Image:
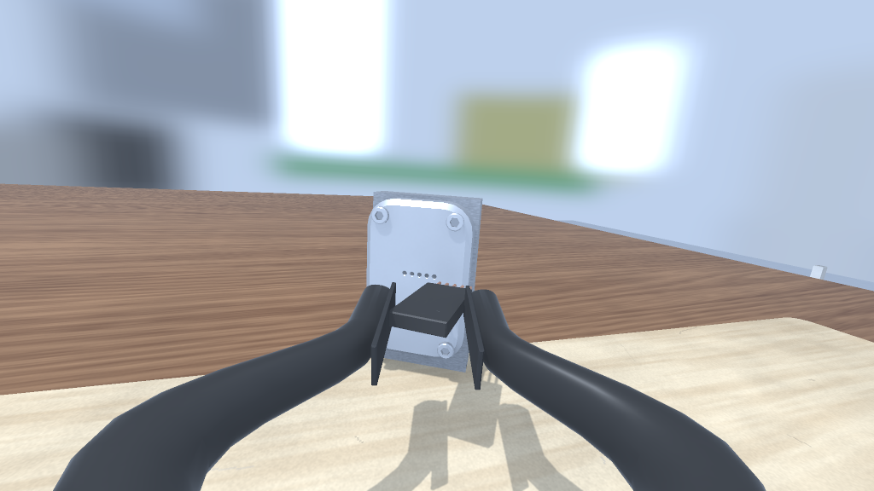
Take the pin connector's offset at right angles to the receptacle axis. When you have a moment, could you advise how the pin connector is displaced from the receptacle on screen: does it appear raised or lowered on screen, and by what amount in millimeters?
Lowered, 2.3 mm
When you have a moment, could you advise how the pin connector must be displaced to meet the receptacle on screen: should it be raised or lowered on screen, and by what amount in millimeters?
Raised, 2.3 mm
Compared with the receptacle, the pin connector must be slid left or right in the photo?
Left
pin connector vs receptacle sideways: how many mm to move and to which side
12.2 mm, left
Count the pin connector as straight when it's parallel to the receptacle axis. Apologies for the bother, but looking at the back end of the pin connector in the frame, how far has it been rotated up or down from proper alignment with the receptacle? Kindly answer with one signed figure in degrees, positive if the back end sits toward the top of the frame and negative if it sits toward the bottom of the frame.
+4°
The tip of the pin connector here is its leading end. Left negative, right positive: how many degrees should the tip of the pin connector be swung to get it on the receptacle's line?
-6°
